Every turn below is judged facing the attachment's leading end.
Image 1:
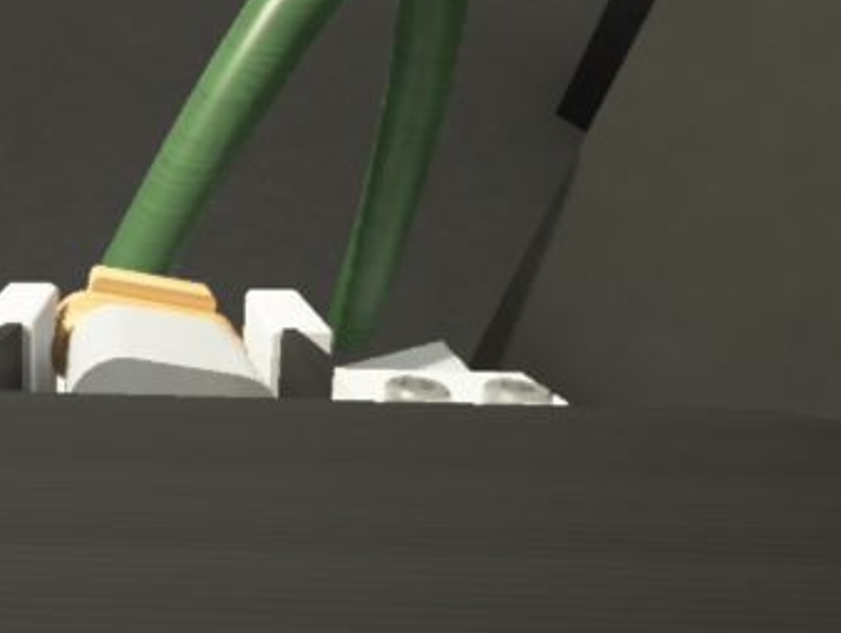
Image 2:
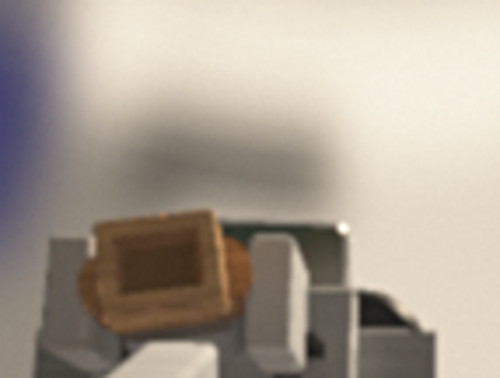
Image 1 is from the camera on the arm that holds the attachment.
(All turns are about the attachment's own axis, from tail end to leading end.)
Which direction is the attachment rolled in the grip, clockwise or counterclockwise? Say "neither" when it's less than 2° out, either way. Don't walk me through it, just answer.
Counterclockwise

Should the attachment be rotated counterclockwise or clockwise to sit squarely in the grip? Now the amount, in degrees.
10° clockwise

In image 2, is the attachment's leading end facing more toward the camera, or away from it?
Toward

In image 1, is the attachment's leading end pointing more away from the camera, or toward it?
Away
